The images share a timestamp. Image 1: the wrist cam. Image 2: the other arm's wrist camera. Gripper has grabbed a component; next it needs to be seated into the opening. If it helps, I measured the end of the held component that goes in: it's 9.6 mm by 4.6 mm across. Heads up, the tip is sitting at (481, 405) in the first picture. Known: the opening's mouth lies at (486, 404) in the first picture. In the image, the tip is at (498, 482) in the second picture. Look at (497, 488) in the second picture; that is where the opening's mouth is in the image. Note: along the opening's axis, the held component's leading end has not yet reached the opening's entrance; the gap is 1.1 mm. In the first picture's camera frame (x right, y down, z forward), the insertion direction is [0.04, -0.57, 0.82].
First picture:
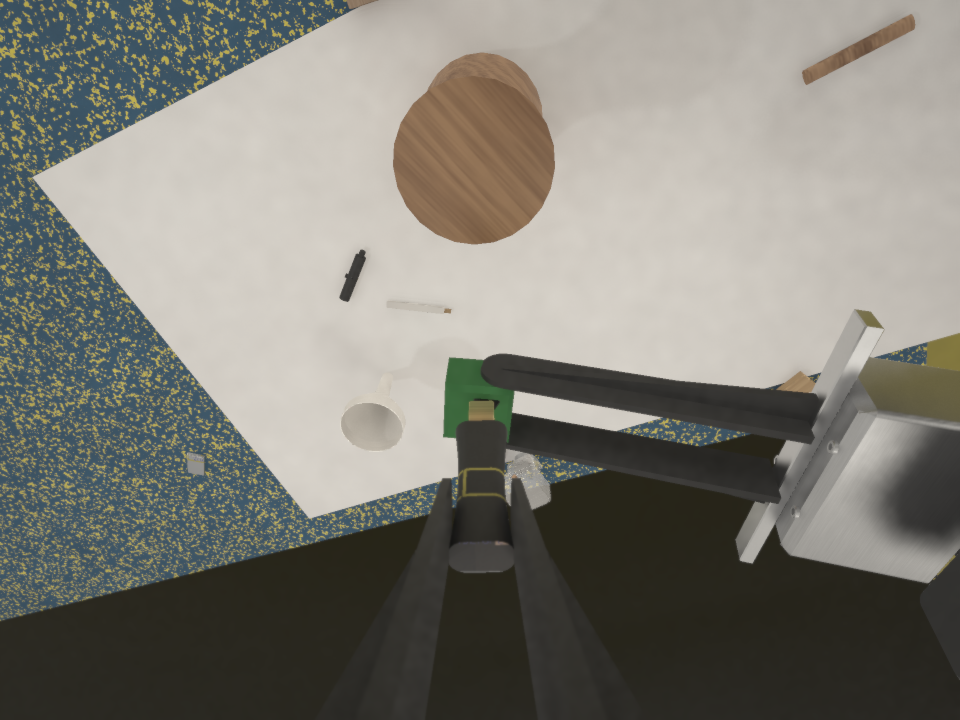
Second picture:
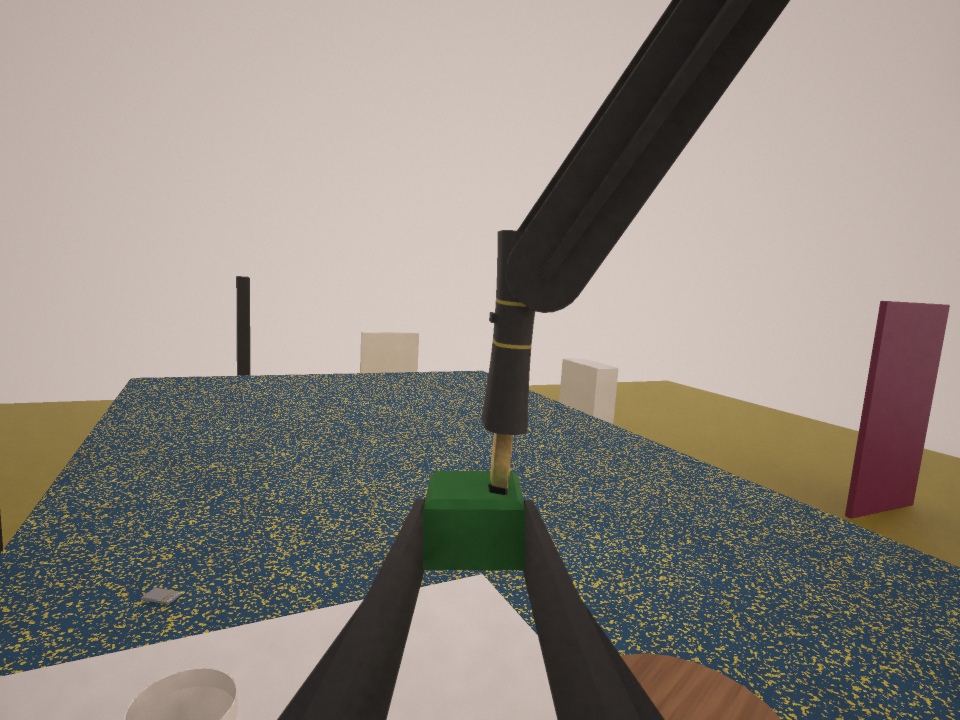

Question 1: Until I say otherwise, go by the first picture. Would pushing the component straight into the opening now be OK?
No. Tilt the component's rear end 2° left and 4° away from the camera, pivoting on its tip. Roll it 5° clockwise, as seen from its rear end. Move the component 1.9 mm right. Then slide it straight in.
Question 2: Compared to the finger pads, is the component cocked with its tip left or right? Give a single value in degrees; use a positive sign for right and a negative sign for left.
0
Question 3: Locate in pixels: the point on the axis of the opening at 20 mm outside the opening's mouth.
(484, 439)
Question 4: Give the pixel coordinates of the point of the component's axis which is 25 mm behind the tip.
(481, 446)
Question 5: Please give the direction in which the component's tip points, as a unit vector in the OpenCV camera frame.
[0.00, -0.51, 0.86]
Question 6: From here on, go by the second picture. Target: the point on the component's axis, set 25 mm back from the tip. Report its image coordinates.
(506, 400)
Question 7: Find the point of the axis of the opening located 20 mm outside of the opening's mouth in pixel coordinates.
(498, 421)
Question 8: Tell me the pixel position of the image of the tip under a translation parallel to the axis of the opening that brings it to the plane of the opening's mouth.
(498, 485)
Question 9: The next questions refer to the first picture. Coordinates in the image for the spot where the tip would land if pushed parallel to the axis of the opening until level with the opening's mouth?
(481, 403)
